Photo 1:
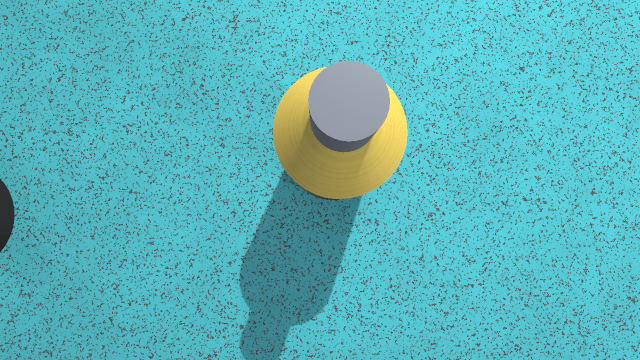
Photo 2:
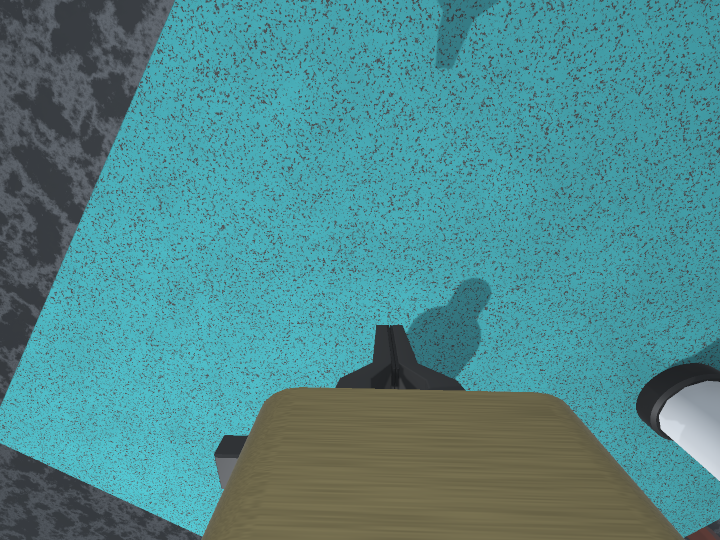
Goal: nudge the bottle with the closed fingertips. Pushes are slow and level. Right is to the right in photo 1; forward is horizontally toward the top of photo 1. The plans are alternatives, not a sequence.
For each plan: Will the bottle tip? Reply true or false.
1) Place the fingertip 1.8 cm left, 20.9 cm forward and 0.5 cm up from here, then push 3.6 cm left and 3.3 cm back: true
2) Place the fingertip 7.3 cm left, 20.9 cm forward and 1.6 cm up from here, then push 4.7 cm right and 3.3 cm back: true
